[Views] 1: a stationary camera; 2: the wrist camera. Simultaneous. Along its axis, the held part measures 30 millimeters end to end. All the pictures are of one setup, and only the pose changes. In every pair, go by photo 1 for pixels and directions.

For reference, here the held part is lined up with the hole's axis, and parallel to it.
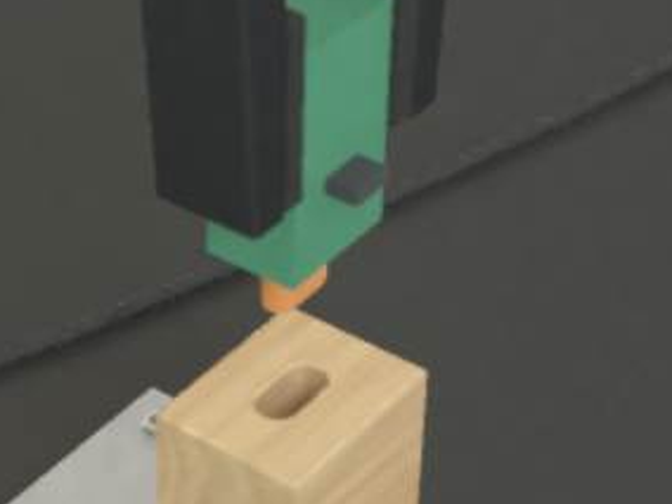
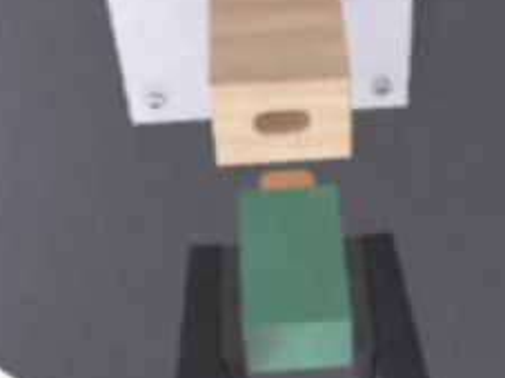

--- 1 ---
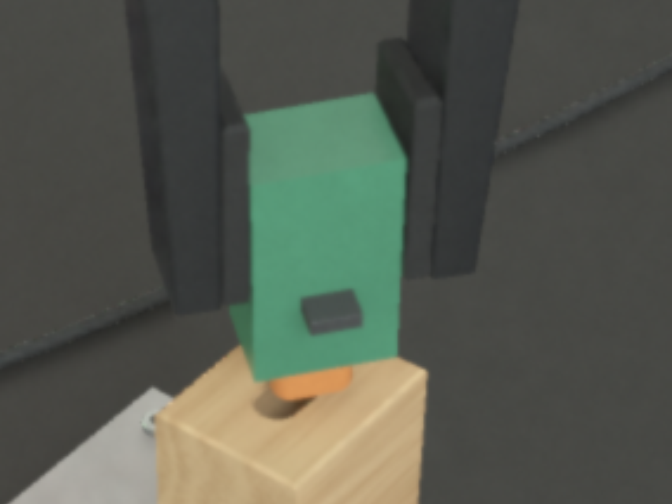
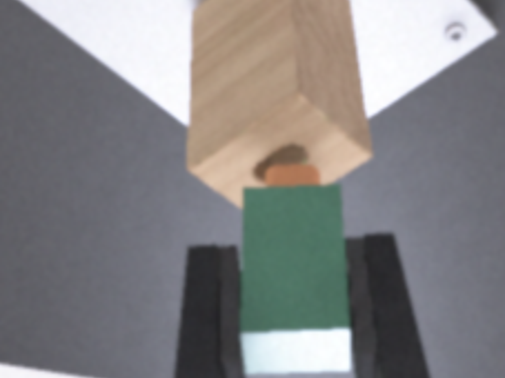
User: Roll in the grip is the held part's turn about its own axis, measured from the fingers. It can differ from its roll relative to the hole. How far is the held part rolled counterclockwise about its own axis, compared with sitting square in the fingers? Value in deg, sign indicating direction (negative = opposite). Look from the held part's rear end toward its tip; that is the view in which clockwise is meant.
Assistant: 0

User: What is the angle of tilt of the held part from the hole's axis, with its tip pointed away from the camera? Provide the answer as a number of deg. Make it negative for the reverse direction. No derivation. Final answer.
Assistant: 4

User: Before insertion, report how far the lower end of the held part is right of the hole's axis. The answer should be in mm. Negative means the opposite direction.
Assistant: 1.9

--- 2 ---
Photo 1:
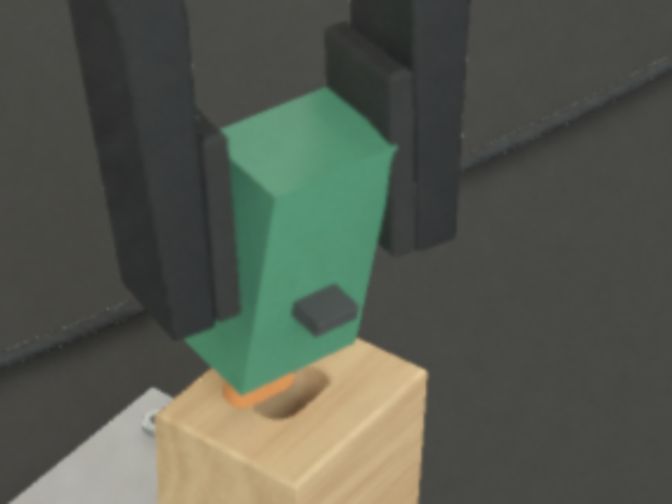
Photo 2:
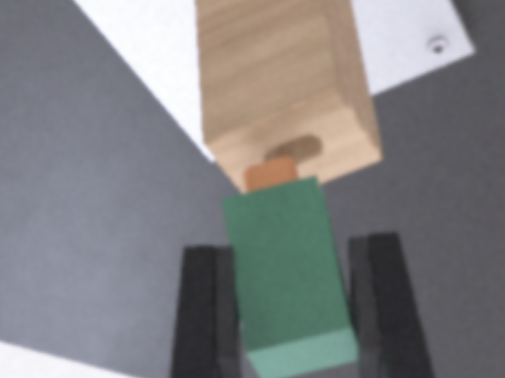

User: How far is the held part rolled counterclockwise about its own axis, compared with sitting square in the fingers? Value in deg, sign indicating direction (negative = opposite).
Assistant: 10

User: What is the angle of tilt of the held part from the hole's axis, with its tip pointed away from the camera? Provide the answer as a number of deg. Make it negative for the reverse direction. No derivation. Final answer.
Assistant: 4

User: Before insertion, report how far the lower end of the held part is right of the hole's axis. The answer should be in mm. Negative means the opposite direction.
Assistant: -3.1

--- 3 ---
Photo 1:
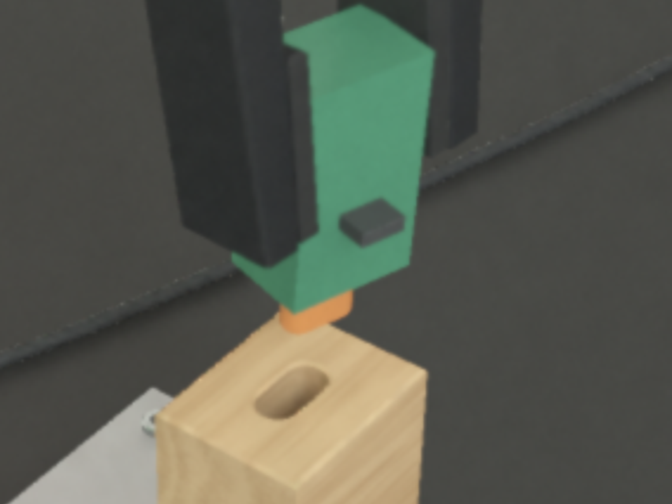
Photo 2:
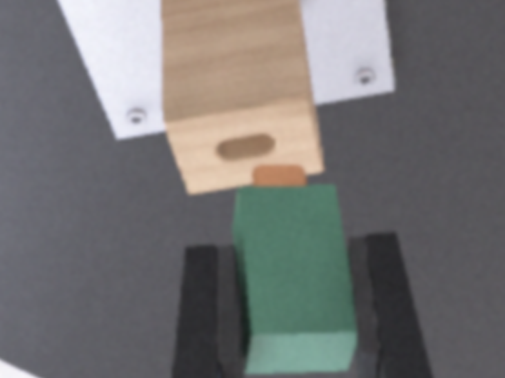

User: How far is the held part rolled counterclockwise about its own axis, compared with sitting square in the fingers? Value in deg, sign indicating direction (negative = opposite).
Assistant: -9

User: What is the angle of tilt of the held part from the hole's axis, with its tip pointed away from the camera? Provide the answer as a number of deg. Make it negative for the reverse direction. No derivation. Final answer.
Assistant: 1

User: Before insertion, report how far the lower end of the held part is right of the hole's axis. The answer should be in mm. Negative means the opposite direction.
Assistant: 2.1

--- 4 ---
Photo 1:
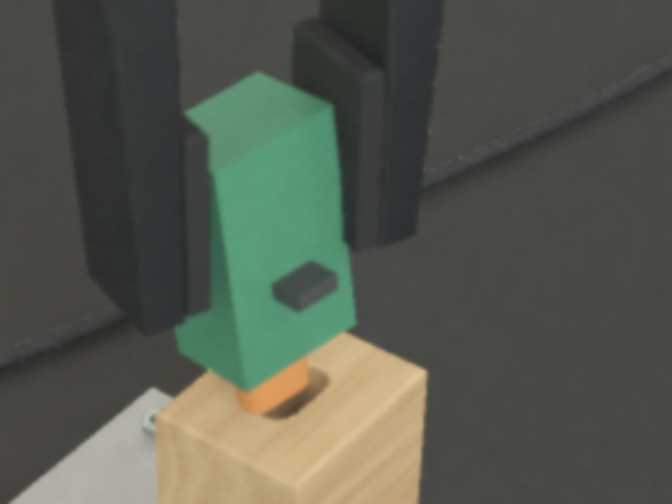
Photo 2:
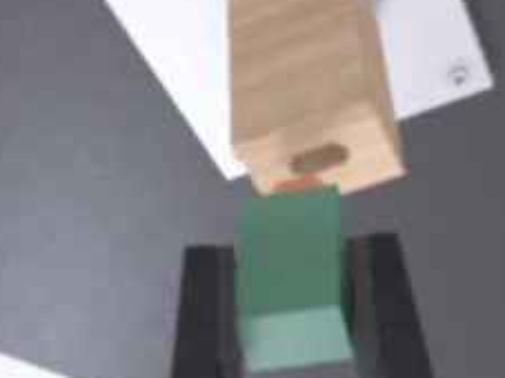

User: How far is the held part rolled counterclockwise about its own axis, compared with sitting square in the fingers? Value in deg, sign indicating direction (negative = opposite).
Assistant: 10

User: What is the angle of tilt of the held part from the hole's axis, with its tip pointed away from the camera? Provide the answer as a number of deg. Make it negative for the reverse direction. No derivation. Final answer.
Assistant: -3

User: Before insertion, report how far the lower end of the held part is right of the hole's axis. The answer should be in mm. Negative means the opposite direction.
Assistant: -1.6
